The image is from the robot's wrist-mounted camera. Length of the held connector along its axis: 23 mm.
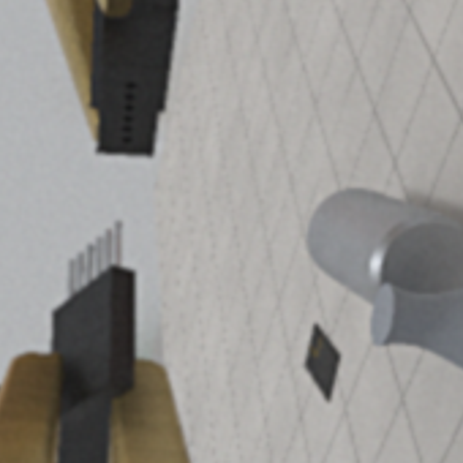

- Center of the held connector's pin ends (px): [94, 241]
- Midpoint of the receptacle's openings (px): [128, 114]
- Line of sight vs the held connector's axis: 63 deg
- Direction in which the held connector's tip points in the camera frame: [0.03, -0.92, 0.40]
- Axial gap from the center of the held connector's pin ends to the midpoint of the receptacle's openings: 22.4 mm
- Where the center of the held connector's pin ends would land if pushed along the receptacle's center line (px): [103, 102]
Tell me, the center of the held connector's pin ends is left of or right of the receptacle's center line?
Left
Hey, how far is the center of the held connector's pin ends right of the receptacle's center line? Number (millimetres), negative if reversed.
-3.7
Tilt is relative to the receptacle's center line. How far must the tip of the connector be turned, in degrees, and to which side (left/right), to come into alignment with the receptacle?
2 degrees, right
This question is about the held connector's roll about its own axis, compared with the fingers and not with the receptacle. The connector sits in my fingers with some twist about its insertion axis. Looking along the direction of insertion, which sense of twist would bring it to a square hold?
Counterclockwise
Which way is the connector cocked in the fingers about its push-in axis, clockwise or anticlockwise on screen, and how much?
clockwise, 27°
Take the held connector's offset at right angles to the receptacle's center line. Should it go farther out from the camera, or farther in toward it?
Farther out from the camera, 2.4 mm.
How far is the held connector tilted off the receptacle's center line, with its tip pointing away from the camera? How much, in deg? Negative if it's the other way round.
-3
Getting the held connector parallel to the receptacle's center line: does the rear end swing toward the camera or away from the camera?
Toward
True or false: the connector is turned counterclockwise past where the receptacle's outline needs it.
False
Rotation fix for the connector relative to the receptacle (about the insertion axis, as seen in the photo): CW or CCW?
CCW
